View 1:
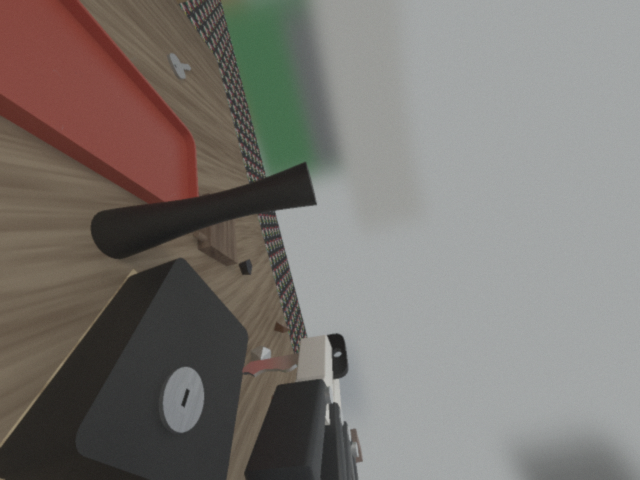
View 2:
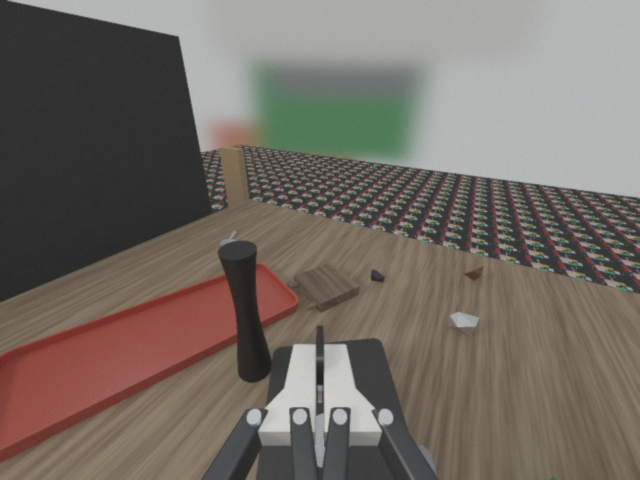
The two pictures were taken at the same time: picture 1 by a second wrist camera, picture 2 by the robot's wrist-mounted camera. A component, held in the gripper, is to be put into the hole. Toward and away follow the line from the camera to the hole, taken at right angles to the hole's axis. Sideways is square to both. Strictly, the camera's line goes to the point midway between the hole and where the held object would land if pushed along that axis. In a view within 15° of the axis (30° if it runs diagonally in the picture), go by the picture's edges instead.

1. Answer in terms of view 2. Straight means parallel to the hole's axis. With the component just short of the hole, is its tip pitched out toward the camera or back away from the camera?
Back away from the camera
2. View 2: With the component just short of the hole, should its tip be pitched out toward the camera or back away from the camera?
Out toward the camera
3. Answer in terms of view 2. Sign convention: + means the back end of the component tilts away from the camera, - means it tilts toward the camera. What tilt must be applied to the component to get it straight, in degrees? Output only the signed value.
+3.6
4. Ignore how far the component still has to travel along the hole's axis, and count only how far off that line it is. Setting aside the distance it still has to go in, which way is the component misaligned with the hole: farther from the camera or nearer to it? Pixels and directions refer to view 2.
Farther
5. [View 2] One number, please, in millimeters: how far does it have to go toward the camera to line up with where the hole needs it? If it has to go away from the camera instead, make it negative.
+4 mm
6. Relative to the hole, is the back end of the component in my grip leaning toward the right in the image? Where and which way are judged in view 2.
Yes
